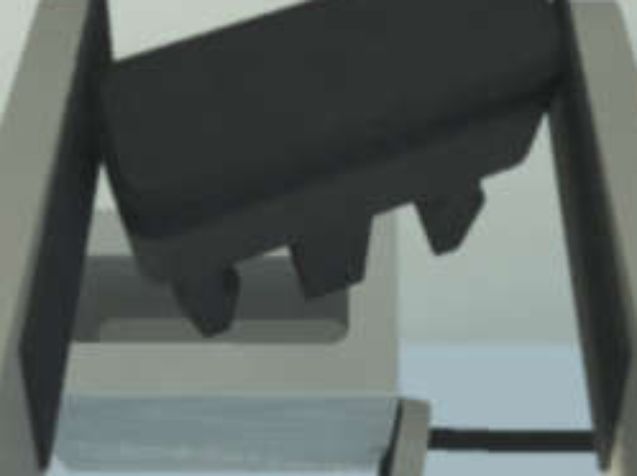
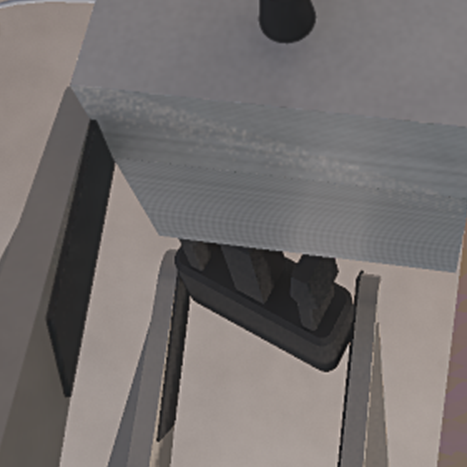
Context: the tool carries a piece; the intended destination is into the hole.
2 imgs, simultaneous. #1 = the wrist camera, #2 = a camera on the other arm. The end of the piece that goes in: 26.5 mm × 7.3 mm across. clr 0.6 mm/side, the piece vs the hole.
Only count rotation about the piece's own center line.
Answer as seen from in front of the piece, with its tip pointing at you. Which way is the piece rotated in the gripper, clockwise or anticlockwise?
Clockwise
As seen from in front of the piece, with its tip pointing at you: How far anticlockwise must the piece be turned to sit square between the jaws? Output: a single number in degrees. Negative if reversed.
20
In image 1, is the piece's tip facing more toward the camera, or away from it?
Away
